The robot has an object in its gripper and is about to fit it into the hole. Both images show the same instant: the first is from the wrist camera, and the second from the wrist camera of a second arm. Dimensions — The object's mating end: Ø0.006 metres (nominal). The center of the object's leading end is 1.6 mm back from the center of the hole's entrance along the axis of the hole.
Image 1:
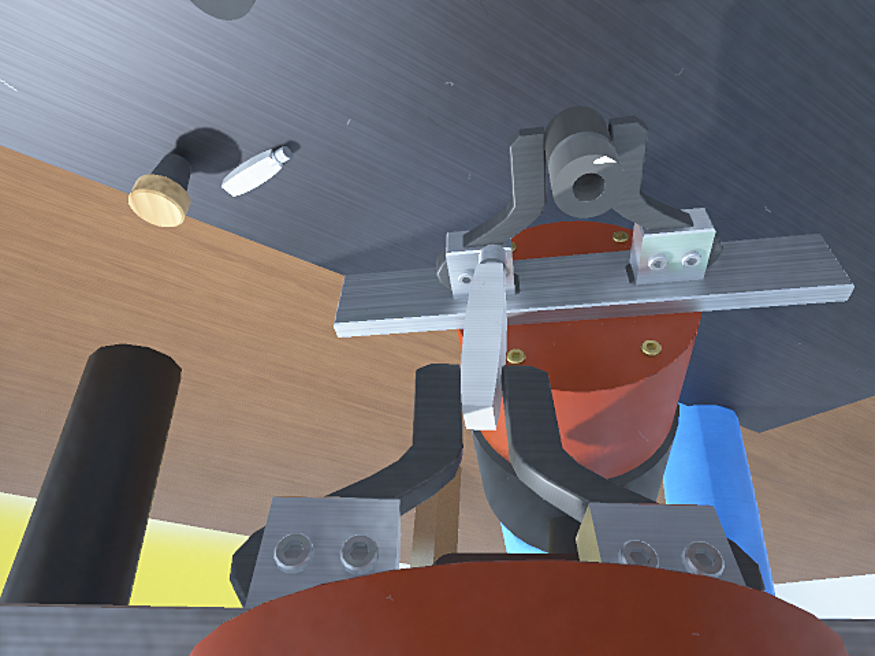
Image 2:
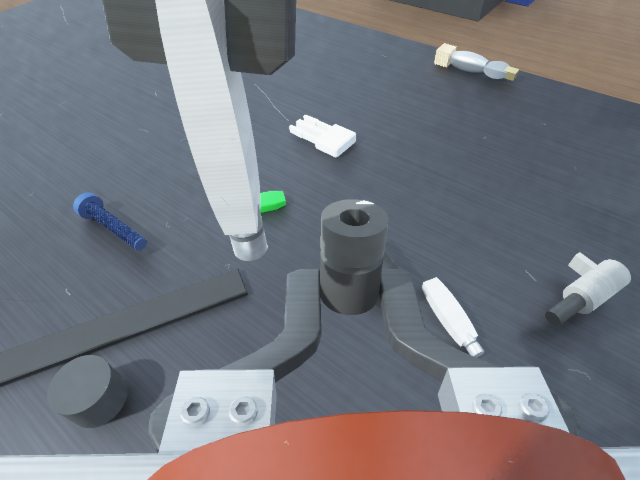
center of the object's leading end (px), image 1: x=493, y=254
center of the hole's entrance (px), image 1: x=588, y=187
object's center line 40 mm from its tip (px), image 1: x=479, y=409
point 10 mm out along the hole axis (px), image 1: x=596, y=215
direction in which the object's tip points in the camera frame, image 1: [0.12, -0.75, 0.65]
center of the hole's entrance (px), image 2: x=354, y=217
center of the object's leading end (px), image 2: x=251, y=249
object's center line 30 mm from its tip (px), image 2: x=210, y=84
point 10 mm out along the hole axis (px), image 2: x=357, y=174
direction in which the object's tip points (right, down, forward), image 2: [0.07, 0.75, 0.66]
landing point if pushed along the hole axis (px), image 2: x=251, y=257
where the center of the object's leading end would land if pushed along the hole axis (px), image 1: x=493, y=249

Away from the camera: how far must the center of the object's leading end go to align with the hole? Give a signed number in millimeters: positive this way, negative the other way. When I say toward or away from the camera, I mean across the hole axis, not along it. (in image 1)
-11.3

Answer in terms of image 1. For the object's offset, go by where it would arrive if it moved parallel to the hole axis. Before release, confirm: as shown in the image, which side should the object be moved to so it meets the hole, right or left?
Right

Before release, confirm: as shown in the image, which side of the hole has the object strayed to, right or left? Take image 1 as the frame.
Left

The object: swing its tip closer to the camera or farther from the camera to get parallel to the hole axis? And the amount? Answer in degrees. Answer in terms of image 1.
farther, 3.7 degrees

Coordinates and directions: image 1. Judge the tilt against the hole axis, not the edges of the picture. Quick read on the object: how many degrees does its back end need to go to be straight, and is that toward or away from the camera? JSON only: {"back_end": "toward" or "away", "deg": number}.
{"back_end": "toward", "deg": 3.7}

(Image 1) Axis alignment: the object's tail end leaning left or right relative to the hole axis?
left

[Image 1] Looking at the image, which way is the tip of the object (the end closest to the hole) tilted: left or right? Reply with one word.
right

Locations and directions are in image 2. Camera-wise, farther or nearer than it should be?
Nearer

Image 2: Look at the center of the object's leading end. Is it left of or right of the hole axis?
left

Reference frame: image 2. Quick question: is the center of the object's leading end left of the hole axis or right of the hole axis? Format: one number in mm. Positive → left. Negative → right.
20.1
